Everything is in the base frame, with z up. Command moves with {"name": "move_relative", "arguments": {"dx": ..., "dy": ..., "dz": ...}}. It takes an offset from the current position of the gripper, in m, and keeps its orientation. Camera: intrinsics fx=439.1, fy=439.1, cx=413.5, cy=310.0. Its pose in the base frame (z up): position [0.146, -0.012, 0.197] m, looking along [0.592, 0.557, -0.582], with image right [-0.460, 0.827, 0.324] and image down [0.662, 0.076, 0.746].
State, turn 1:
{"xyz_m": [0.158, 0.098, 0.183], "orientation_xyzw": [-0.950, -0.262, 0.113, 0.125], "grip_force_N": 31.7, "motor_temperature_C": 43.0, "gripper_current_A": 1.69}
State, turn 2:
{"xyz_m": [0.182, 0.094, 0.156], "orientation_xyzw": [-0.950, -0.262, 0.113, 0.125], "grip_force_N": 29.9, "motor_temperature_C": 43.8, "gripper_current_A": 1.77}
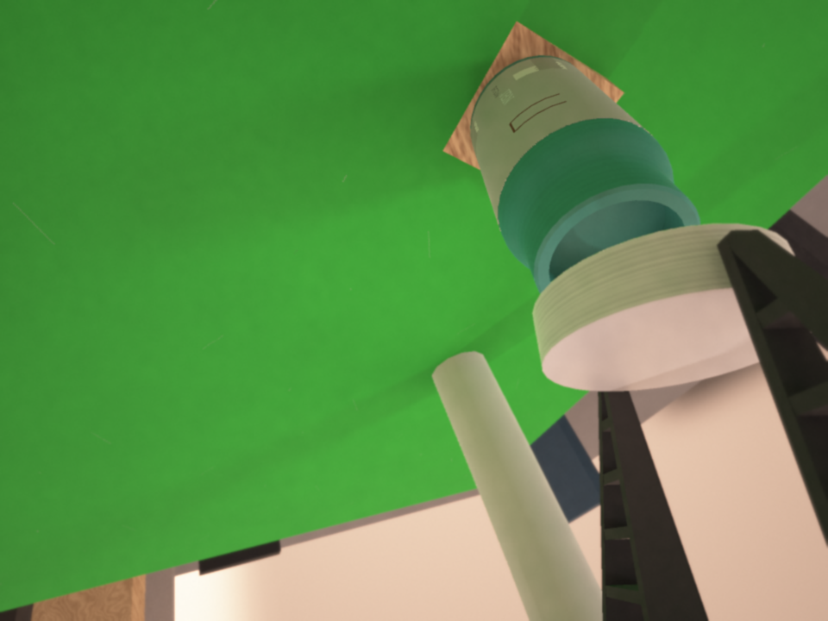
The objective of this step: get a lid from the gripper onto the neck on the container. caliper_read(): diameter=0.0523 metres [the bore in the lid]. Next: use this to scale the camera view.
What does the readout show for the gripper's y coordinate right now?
0.094 m
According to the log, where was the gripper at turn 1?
[0.158, 0.098, 0.183]
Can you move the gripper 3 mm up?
{"name": "move_relative", "arguments": {"dx": 0.000, "dy": 0.000, "dz": 0.003}}
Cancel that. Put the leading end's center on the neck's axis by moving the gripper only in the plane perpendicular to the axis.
{"name": "move_relative", "arguments": {"dx": 0.008, "dy": 0.013, "dz": 0.004}}
